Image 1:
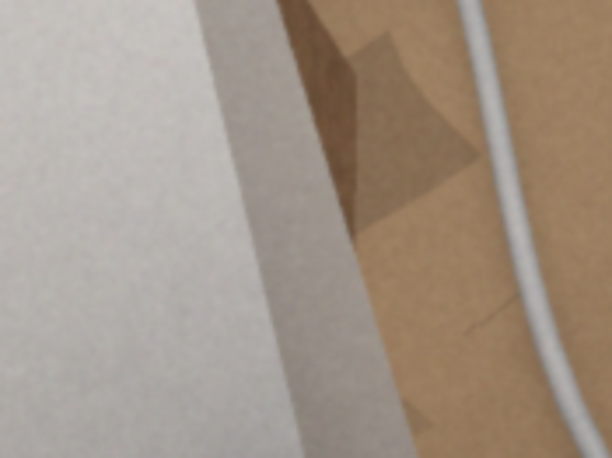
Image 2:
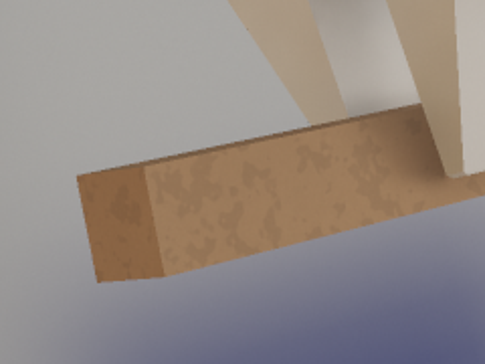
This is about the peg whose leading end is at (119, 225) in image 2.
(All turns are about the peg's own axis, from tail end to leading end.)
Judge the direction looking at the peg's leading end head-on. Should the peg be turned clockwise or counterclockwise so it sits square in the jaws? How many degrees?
Counterclockwise, 5°
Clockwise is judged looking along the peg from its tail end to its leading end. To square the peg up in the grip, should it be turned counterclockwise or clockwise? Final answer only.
Clockwise
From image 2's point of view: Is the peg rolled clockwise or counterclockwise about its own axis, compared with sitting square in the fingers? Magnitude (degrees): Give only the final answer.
Clockwise, 5°
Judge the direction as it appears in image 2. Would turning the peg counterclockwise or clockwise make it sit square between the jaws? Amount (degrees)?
Counterclockwise, 5°
